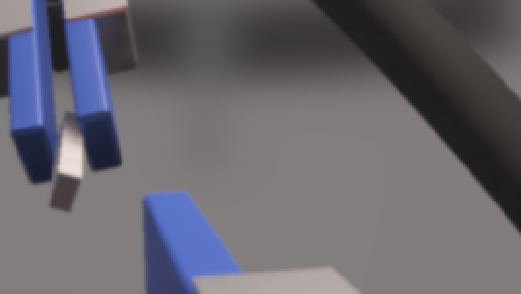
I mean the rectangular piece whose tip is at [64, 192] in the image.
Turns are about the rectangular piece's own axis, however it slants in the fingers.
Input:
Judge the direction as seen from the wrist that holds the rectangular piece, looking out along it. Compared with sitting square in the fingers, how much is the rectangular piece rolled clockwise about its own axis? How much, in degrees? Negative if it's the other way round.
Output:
-29
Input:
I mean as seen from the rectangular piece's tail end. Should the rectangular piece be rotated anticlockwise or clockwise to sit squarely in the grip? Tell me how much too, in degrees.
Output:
Clockwise, 29°
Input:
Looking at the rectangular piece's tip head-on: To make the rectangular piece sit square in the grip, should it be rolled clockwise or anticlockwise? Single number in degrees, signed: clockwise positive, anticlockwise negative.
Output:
-29
